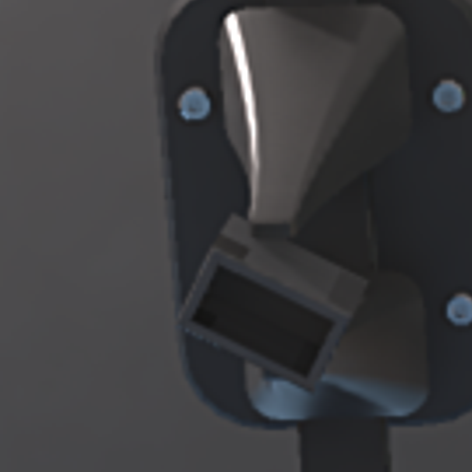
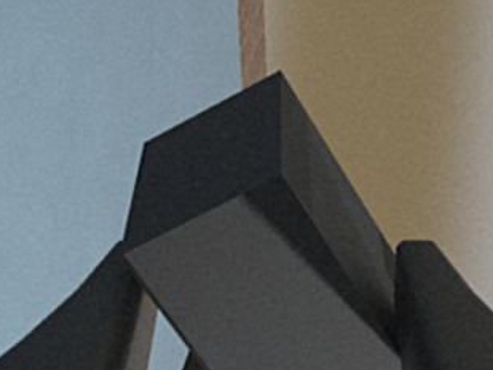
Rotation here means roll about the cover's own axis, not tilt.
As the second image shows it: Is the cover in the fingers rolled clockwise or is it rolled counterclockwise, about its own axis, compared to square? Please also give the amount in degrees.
29° counterclockwise
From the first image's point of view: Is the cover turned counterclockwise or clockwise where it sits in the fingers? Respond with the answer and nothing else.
Clockwise
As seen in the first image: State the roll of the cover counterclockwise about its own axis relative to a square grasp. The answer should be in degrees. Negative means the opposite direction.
-29
